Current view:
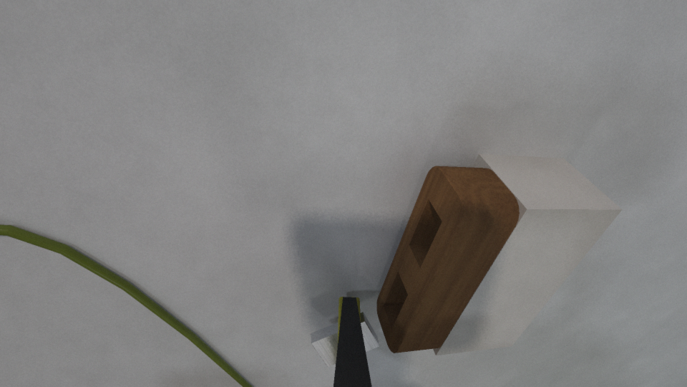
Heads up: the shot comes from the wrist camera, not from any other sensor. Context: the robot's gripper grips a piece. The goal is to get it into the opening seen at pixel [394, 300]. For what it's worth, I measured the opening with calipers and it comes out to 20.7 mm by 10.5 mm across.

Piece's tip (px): [371, 329]
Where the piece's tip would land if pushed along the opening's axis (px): [382, 328]

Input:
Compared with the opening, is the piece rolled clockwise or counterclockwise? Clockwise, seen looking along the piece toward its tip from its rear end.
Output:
Counterclockwise

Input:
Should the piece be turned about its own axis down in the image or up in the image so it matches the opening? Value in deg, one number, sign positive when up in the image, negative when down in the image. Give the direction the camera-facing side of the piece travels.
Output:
-14
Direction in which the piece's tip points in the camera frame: [0.91, -0.40, -0.10]
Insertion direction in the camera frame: [0.95, 0.02, 0.30]

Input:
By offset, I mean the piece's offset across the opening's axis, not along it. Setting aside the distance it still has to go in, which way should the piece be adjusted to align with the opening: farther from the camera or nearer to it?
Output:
Nearer

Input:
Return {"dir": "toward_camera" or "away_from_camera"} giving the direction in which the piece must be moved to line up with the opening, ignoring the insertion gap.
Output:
{"dir": "toward_camera"}
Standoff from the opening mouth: 4.5 mm
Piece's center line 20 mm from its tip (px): [326, 347]
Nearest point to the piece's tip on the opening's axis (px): [383, 301]

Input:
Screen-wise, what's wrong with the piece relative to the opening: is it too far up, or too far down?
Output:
It's too far down on the screen.

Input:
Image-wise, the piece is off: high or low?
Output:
Low

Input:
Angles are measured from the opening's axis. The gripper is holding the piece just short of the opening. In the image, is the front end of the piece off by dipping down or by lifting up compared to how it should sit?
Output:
up

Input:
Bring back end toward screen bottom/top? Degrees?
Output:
Toward screen top, 16°

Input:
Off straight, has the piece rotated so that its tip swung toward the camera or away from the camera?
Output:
Toward the camera

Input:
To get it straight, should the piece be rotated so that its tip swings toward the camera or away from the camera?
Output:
Away from the camera
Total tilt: 34°
